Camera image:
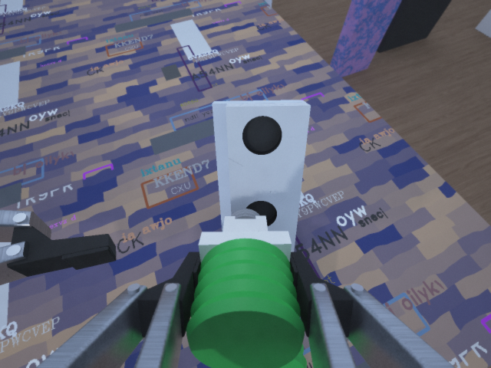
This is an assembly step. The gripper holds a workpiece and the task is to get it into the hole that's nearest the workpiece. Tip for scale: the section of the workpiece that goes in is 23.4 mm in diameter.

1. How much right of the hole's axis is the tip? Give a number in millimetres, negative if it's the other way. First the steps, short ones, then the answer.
Tip at (245, 221), hole at (260, 214)
Gap along the axis ≈ 8.1 mm
Pushed straight in, it lands at (245, 215)
Its miss has a component of 15.0 px left
Scale that way ≈ 1.38 px/mm
Offset = 15.0 / 1.38 = 10.9 mm
Final answer: -10.9
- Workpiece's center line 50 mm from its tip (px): (245, 283)
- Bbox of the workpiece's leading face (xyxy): [229, 208, 261, 234]
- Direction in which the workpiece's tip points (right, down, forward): [0.00, -0.46, 0.89]
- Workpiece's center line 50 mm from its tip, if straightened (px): (245, 283)
